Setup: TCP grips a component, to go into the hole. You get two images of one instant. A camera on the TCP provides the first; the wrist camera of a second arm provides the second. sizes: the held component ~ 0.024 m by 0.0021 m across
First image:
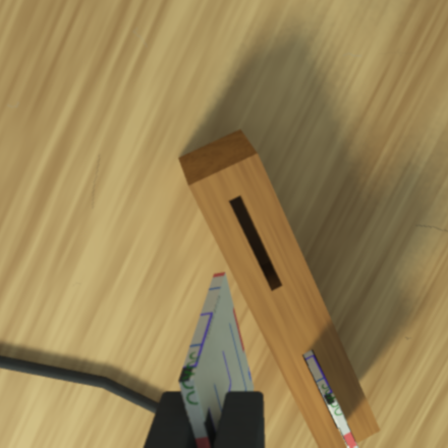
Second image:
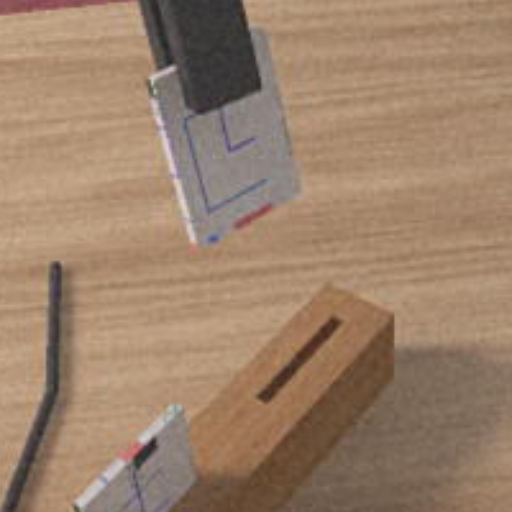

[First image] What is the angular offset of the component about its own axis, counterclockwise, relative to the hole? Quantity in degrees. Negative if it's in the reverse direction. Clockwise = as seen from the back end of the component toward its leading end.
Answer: -11

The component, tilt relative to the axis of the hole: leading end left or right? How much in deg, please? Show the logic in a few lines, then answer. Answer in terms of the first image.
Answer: Leading end at (234, 331)
30 mm back along its center line: (208, 443)
If it were straight, that would be at (272, 440)
The difference has a component of 60.8 px left
At about 7.24 px/mm, that's 60.8 / 7.24 = 8.4 mm
Its back end leans asin(8.4 / 30) = 16° that way, so its leading end points right
Final answer: Right, 16 deg

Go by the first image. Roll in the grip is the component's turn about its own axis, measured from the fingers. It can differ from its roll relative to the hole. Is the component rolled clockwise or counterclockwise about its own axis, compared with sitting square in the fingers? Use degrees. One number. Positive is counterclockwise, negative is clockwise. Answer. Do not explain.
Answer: 10

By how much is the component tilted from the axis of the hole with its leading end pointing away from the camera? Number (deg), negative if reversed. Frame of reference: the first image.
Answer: 7
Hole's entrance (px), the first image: (256, 244)
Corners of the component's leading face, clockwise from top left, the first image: (213, 273), (225, 271), (254, 386), (243, 388)
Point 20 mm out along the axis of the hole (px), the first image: (278, 287)
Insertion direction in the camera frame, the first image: [-0.30, -0.29, 0.91]
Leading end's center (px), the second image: (248, 220)
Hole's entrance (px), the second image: (301, 358)
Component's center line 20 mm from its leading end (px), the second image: (223, 118)
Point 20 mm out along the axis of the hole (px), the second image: (295, 284)
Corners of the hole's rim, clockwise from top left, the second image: (332, 315), (344, 321), (267, 404), (255, 397)
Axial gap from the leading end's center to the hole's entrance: 29.1 mm
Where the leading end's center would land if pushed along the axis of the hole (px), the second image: (261, 330)
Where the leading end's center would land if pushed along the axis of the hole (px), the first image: (210, 261)
